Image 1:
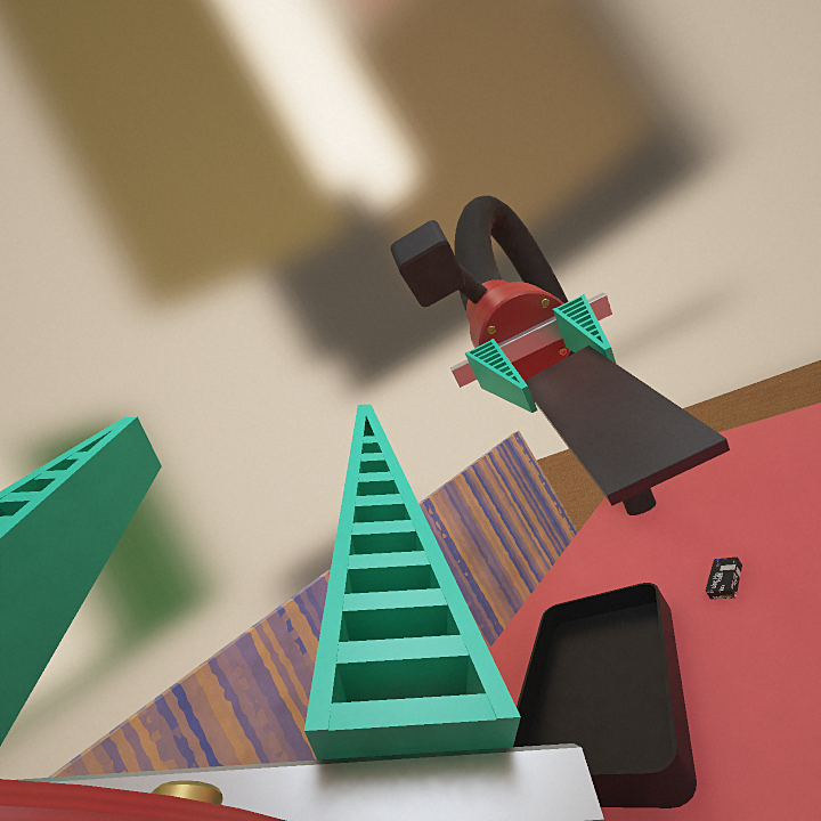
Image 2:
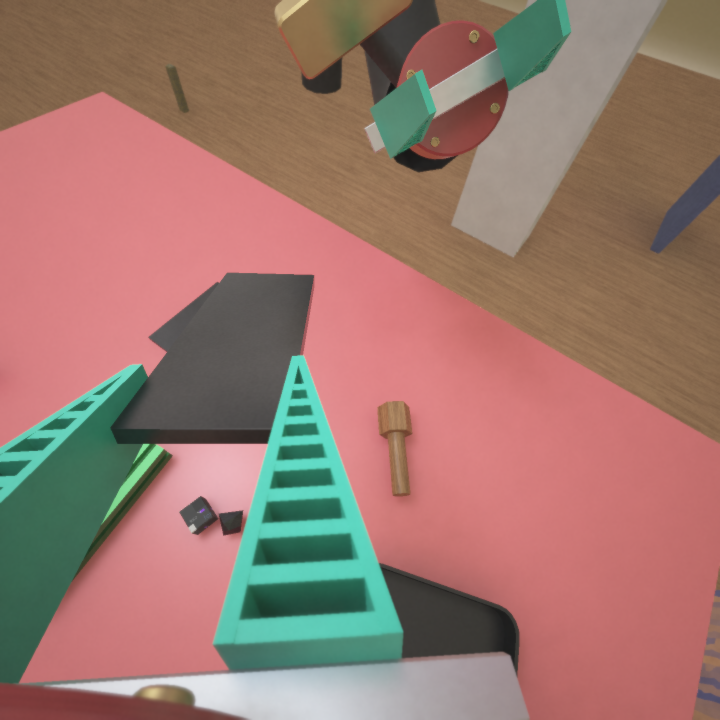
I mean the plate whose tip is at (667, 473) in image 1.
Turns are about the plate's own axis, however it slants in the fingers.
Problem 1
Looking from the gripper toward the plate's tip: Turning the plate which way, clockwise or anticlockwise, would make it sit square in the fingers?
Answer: Anticlockwise
